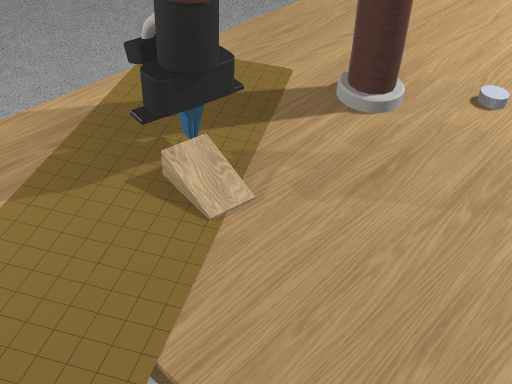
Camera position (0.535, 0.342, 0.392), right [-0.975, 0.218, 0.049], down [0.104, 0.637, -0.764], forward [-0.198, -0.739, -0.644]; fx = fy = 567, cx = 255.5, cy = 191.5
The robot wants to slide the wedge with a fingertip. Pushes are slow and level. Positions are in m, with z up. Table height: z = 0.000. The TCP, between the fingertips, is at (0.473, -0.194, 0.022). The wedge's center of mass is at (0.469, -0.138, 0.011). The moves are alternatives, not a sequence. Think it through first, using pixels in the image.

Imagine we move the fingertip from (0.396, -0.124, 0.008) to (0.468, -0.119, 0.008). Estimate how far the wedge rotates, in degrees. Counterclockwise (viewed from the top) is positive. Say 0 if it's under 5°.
Center of mass: (201, 172)
Path: (269, 175) to (204, 185)
Looking along the push, its line passes 0.019 m left of the center of mass.
Pushing on the left turns it clockwise.
Answer: -32

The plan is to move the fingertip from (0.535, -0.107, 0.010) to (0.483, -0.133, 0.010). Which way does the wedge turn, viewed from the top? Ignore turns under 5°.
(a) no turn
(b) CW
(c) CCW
Center of mass: (201, 172)
Path: (141, 198) to (189, 177)
Looking along the push, its line passes 0.001 m left of the center of mass.
That leaves almost no lever to turn it.
Answer: a

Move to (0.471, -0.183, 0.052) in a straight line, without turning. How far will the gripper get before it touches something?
Path of the gripper's tip: (190, 134) to (192, 117)
Height above the table: 0.022 m to 0.052 m
Nothing is in the way.
Answer: All the way

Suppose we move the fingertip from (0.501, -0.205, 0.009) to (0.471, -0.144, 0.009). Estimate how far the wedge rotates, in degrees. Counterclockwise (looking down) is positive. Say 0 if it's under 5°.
Center of mass: (201, 172)
Path: (165, 140) to (198, 170)
Looking along the push, its line passes 0.001 m left of the center of mass.
That leaves almost no lever to turn it.
Answer: 0

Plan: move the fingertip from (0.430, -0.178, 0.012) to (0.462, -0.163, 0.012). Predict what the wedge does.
Center of mass: (201, 172)
Path: (229, 147) to (204, 157)
Looking along the push, its line passes 0.020 m right of the center of mass.
Pushing on the right turns it counterclockwise.
Answer: It slides, and turns counterclockwise by about 15° (seen from above).

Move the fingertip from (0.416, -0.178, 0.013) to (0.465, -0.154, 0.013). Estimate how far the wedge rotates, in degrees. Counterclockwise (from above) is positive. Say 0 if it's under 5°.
Center of mass: (201, 172)
Path: (241, 144) to (202, 161)
Looking along the push, its line passes 0.014 m right of the center of mass.
Pushing on the right turns it counterclockwise.
Answer: 14
